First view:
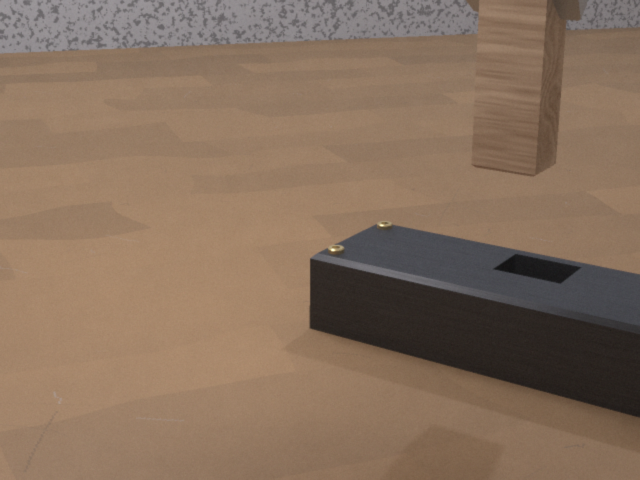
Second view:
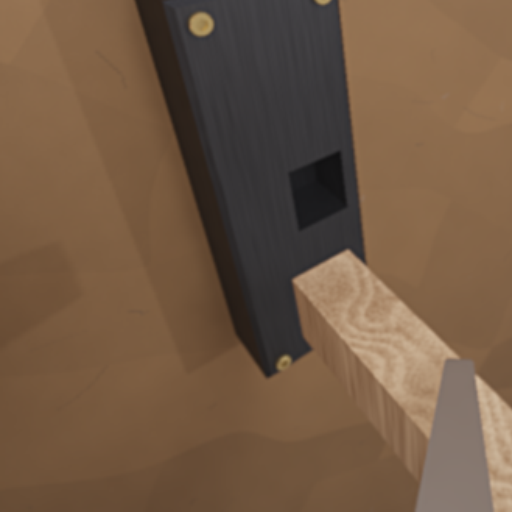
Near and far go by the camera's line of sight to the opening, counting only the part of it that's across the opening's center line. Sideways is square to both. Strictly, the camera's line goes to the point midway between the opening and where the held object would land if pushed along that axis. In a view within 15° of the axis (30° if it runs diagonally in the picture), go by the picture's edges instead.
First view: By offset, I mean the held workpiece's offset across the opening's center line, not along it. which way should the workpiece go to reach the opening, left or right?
right
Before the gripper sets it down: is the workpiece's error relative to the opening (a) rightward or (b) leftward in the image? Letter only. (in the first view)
b
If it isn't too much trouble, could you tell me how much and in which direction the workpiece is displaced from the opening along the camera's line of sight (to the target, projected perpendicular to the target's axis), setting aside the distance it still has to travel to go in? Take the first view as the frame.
16.8 mm toward the camera
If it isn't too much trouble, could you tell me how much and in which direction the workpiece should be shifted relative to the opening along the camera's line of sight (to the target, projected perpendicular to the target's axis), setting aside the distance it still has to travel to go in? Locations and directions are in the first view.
16.8 mm away from the camera
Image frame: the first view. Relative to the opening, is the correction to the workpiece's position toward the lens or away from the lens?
Away from the lens
